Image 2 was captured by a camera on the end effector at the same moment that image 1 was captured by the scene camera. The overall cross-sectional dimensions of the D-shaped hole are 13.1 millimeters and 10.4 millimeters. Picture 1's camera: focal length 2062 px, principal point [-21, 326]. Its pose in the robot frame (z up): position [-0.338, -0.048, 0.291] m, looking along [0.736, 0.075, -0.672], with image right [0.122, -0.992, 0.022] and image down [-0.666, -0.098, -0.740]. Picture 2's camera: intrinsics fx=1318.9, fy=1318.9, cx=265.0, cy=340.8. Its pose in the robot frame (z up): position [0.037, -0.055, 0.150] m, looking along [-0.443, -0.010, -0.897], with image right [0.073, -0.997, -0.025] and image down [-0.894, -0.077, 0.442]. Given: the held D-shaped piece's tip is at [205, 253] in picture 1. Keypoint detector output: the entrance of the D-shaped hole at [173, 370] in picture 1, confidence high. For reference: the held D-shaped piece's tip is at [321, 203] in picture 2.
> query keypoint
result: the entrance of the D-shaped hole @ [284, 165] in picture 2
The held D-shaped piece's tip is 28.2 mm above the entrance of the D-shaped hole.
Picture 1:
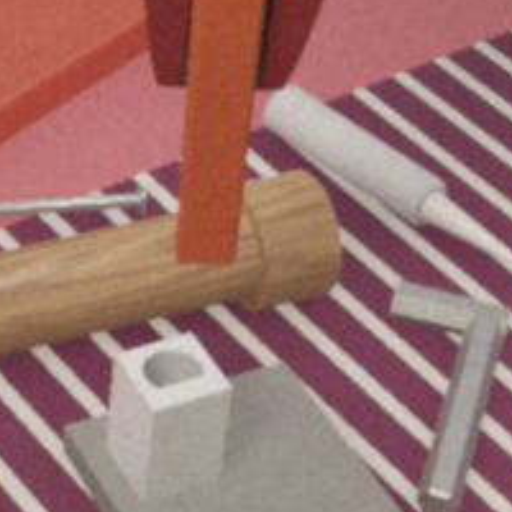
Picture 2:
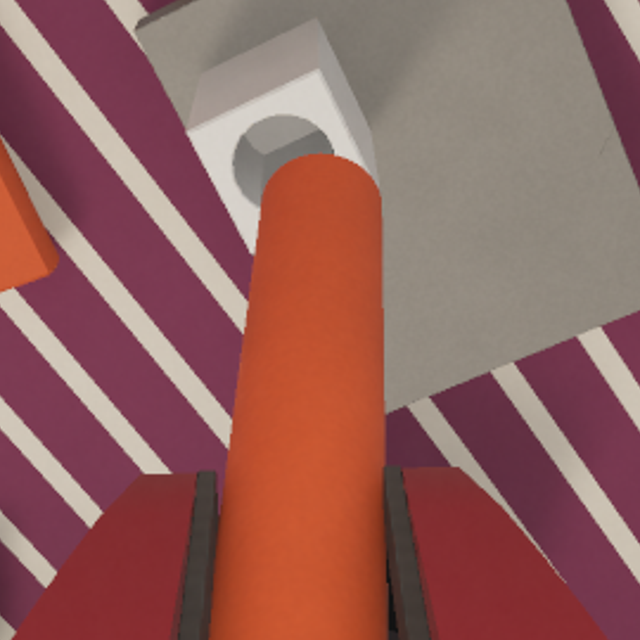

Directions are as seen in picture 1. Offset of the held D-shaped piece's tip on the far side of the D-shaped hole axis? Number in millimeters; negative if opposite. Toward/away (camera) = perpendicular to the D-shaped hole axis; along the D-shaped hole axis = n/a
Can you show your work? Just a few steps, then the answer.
Picture 1: leading end at [205, 253], D-shaped hole at [173, 370]
Picture 2: leading end at [321, 203], D-shaped hole at [284, 165]
Let g be the gap along the axis, d the offset away from picture 1's camera, and s the offset to the right in picture 1
s ≈ 3.7 mm
In picture 1 it looks 24.5 mm out along the axis: 0.73 g + 0.68 d = 24.5
In picture 2 it looks 3.9 mm out along the axis: 0.32 g - 0.94 d + 0.07 s = 3.9
Solving: g = 28.2 mm, d = 5.7 mm
=> +5.7
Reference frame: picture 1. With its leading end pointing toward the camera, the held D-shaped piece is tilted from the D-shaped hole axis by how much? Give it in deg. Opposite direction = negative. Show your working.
Leading end at [205, 253]
50 mm back along its center line: [221, 80]
If it were straight, that would be at [230, 50]
The difference has a component of 26.9 px toward the camera
At about 3.06 px/mm, that's 26.9 / 3.06 = 8.8 mm
Its back end leans asin(8.8 / 50) = 10° that way, so its leading end points away from the camera
=> -10
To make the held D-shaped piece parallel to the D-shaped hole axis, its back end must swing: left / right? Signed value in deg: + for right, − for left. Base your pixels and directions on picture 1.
+1
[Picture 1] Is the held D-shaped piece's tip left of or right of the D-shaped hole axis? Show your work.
Leading end at [205, 253], D-shaped hole at [173, 370]
Gap along the axis ≈ 28.2 mm
Pushed straight in, it lands at [192, 353]
Its miss has a component of 17.4 px right
Scale that way ≈ 4.72 px/mm
Offset = 17.4 / 4.72 = 3.7 mm
=> Right
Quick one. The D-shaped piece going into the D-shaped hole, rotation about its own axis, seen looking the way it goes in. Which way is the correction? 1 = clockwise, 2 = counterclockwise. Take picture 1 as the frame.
2
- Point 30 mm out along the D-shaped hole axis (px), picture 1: [185, 262]
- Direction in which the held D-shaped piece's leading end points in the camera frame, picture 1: [0.03, 0.61, 0.79]
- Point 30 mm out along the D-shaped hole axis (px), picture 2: [280, 256]
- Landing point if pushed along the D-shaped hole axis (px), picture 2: [318, 124]
